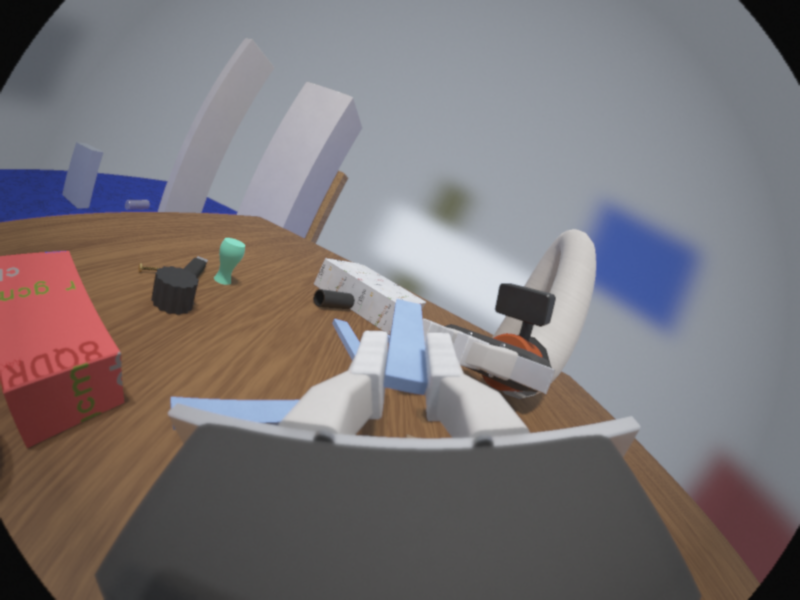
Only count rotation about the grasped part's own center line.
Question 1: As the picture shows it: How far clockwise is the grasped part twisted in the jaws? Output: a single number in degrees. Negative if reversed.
12

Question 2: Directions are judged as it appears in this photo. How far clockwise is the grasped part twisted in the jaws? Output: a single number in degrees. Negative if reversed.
12

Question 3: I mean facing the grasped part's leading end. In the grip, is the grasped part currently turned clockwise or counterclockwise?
counterclockwise
